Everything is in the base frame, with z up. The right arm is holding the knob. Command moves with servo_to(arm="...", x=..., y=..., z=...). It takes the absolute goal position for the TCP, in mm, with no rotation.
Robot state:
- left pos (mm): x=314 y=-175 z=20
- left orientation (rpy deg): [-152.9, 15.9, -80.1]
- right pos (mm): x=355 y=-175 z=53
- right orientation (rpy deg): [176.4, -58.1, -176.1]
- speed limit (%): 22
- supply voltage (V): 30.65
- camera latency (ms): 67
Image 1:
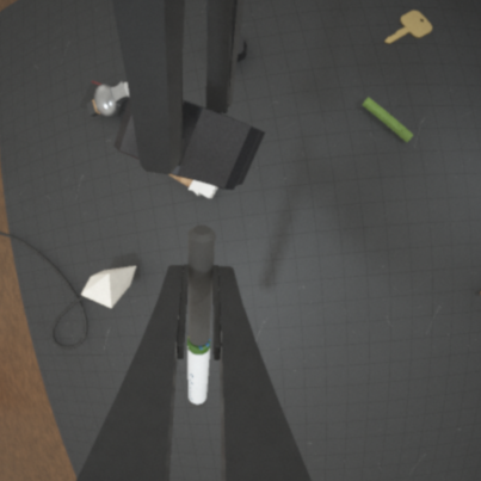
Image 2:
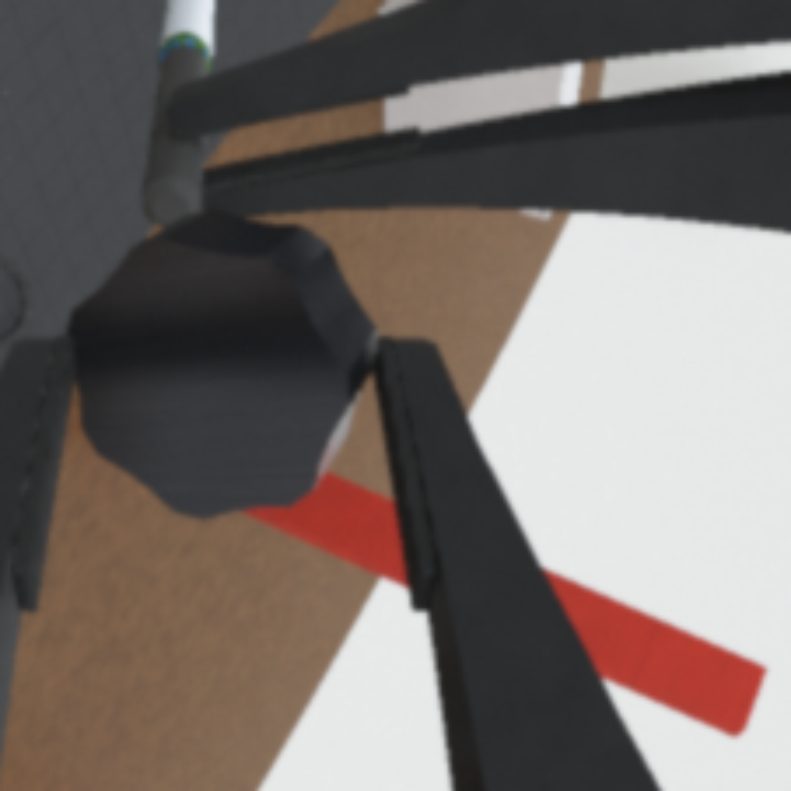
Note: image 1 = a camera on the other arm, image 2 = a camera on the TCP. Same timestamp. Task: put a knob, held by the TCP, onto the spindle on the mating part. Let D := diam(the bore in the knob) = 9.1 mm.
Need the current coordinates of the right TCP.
x=355 y=-175 z=53

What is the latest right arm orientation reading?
[176.4, -58.1, -176.1]

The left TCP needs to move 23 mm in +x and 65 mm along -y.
servo_to(arm="left", x=337, y=-240, z=20)
